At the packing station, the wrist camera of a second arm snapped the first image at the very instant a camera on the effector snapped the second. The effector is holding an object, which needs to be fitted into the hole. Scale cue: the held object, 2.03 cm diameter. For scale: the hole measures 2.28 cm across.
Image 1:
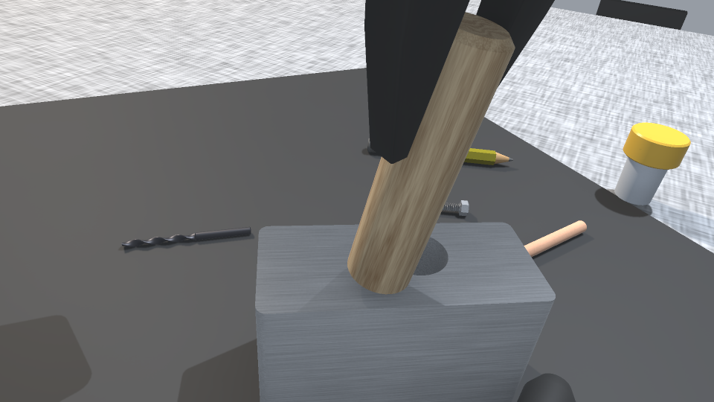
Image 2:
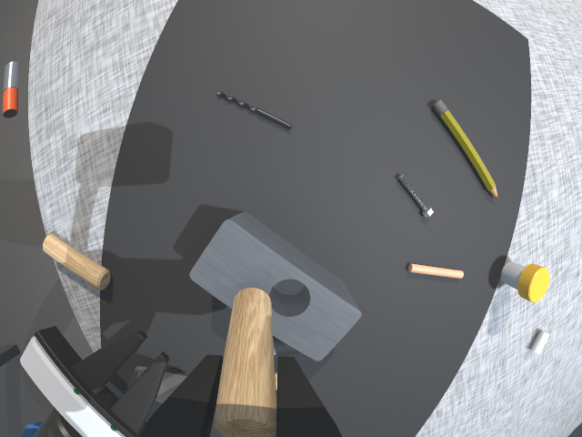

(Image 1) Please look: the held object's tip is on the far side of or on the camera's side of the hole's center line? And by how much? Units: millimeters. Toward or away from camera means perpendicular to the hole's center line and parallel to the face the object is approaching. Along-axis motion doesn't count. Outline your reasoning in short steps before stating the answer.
Image 1: leading end at [377, 273], hole at [415, 252]
Image 2: leading end at [252, 301], hole at [289, 298]
Let g be the gap along the axis, d the offset away from image 1's camera, and s the offset to the right in image 1
s ≈ -11.0 mm
In image 1 it looks -8.6 mm out along the axis: 0.78 g + 0.62 d + 0.03 s = -8.6
In image 2 it looks 1.6 mm out along the axis: 0.39 g - 0.52 d + 0.76 s = 1.6
Solving: g = 2.9 mm, d = -17.0 mm
Answer: 17.0 mm to the camera's side
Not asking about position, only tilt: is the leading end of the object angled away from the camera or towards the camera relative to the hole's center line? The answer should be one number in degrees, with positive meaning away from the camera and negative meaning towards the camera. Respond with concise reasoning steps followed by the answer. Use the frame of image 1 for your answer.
If it were straight, the object would be seen about 48° from end-on
It's seen about 47° from end-on
Its rear end leans 48 - 47 = 1° towards the camera, so its leading end points away from the camera
Answer: +1
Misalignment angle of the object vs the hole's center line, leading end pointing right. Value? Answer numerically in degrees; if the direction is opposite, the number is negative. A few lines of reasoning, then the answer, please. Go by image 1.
Leading end at [377, 273]
50 mm back along its center line: [430, 137]
If it were straight, that would be at [397, 127]
The difference has a component of 34.1 px right
At about 3.95 px/mm, that's 34.1 / 3.95 = 8.6 mm
Its rear end leans asin(8.6 / 50) = 10° that way, so its leading end points left
Answer: -10
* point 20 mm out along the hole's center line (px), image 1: [424, 204]
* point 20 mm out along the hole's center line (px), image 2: [290, 314]
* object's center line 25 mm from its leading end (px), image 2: [250, 330]
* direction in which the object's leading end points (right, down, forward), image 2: [-0.09, -0.26, 0.96]
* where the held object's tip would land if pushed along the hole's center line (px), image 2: [253, 299]
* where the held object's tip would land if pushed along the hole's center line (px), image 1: [376, 280]
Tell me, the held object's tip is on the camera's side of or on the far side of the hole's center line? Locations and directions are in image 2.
far side
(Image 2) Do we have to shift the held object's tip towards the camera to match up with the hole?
yes
